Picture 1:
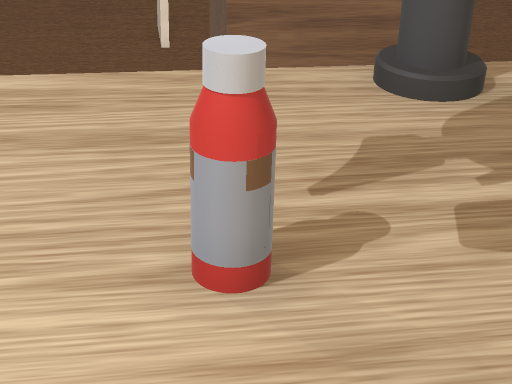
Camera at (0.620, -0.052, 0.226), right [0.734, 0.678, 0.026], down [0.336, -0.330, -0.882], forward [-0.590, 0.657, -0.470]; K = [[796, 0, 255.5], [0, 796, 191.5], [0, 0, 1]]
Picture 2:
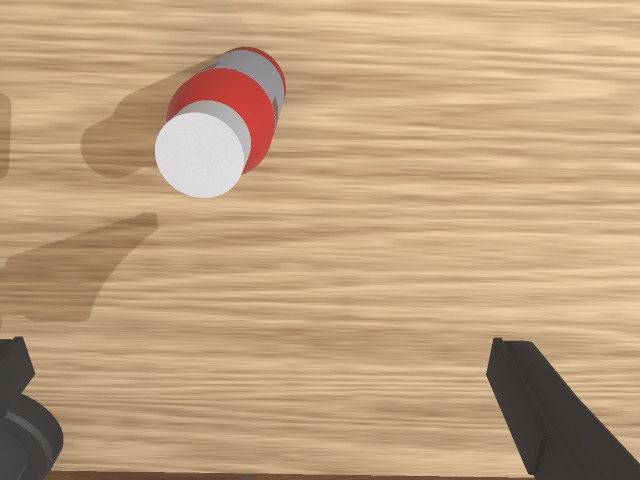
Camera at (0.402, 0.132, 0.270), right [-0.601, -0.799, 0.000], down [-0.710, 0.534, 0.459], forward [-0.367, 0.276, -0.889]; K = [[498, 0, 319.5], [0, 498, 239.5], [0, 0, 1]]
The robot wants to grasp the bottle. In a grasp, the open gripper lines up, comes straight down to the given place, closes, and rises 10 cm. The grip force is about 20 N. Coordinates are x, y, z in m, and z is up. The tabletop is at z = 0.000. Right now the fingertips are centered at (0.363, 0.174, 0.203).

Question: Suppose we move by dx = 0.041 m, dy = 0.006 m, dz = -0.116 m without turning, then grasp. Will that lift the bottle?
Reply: No.

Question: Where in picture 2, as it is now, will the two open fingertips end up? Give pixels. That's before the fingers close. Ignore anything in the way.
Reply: (93, 70) and (318, 71)
